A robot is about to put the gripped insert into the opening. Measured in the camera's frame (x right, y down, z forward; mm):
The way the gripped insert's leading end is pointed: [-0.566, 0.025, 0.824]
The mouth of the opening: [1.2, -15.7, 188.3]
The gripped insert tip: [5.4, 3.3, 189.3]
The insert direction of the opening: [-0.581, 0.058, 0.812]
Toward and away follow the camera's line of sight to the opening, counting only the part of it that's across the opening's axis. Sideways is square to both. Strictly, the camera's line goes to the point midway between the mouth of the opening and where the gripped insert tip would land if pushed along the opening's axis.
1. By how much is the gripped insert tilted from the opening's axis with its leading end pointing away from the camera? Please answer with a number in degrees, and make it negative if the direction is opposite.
1
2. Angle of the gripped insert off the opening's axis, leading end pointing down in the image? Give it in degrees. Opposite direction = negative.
-2
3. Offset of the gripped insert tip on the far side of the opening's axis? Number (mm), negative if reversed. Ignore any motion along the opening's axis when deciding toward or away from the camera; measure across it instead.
1.5
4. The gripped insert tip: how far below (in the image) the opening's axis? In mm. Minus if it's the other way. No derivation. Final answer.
19.4
